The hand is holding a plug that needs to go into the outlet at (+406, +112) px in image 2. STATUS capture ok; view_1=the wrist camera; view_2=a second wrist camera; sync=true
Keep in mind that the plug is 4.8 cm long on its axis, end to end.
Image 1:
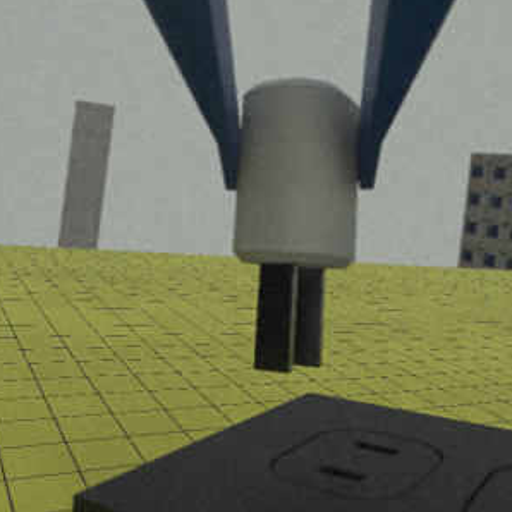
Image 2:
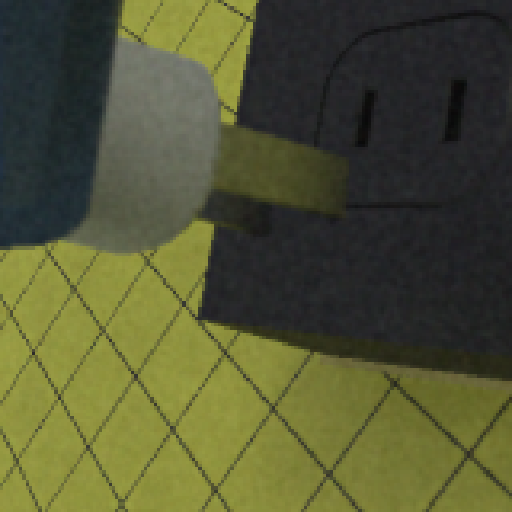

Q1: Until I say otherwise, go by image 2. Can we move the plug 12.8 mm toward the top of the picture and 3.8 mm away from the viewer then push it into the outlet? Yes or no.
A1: No. Swing the plug's back end 4.0° toward the top of the picture and 5.9° toward the viewer, pivoting on its leading end. Roll it 6.7° clockwise, as seen from its back end. Then make that move, and guide it straight in.
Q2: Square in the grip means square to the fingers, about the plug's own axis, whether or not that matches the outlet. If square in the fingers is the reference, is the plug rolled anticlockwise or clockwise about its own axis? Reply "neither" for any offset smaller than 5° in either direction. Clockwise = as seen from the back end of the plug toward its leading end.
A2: clockwise
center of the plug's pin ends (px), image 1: (289, 368)
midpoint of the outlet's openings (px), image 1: (359, 459)
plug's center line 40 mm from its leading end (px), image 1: (300, 140)
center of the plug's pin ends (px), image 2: (305, 199)
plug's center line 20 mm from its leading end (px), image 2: (143, 155)
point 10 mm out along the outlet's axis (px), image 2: (342, 86)
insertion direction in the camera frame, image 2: [0.86, 0.29, 0.43]
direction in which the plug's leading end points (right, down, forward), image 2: [0.91, 0.24, 0.33]
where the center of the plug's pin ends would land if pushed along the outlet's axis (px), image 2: (385, 227)
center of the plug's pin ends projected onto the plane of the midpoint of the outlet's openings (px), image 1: (287, 441)
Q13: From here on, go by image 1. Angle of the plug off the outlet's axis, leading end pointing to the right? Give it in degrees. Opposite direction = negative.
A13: -1.5
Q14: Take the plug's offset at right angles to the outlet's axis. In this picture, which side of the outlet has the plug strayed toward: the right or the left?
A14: It has strayed toward the left.
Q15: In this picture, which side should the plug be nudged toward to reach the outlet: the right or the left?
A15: It should be nudged toward the right.
